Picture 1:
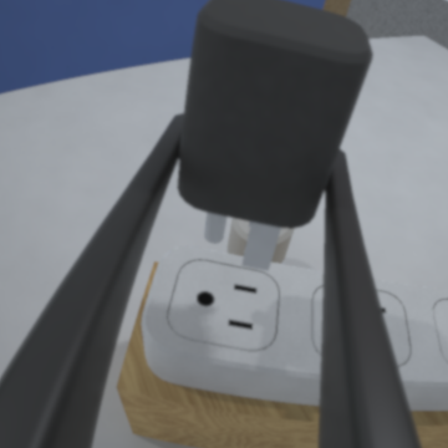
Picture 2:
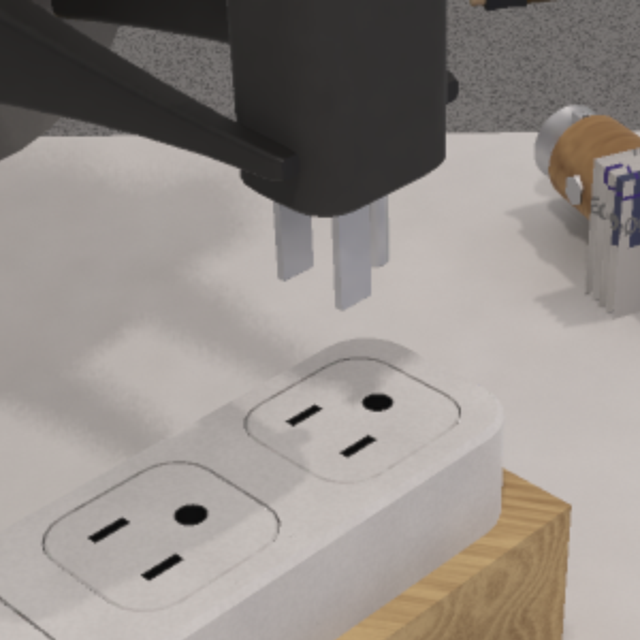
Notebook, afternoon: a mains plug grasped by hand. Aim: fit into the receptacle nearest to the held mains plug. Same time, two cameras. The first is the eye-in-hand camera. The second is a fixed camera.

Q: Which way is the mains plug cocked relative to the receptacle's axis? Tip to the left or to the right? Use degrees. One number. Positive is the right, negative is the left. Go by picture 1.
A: 0.0
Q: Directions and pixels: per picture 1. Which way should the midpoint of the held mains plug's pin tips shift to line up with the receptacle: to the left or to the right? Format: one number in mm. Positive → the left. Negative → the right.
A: 0.0
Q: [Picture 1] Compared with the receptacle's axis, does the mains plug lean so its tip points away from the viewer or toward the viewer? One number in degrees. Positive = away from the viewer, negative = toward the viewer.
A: 0.0
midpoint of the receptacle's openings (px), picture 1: [225, 302]
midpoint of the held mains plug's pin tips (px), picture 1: [237, 242]
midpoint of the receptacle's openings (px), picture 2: [352, 417]
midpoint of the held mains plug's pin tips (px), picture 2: [347, 276]
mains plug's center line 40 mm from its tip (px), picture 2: [339, 29]
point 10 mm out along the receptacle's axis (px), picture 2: [351, 367]
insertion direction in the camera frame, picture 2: [0.01, 0.78, 0.63]
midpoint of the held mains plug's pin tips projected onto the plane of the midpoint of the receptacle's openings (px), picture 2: [352, 417]
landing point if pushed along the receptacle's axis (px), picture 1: [225, 302]
